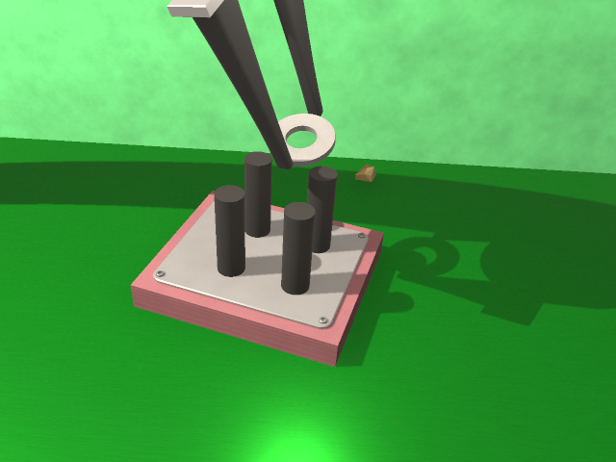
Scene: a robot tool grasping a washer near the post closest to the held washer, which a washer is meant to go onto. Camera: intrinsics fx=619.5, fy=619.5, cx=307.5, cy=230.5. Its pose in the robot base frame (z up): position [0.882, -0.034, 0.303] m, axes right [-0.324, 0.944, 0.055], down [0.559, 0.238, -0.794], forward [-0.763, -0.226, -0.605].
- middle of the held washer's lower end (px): x=301, y=141
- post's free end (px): x=323, y=173
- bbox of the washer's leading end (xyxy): [268, 118, 335, 166]
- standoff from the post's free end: 23.0 mm
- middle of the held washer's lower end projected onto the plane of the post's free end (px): x=300, y=172
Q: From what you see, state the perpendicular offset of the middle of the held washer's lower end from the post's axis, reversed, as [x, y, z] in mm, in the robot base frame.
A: [-5.0, 14.6, 0.0]
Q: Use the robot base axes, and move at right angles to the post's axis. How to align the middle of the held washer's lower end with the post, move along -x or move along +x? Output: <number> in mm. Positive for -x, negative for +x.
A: 5.0
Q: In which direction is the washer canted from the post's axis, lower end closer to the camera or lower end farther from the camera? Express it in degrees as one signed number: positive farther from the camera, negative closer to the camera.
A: 16.1
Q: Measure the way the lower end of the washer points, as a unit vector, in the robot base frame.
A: [-0.30, 0.04, -0.95]
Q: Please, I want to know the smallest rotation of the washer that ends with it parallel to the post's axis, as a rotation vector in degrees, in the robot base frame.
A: [-3, -17, 0]
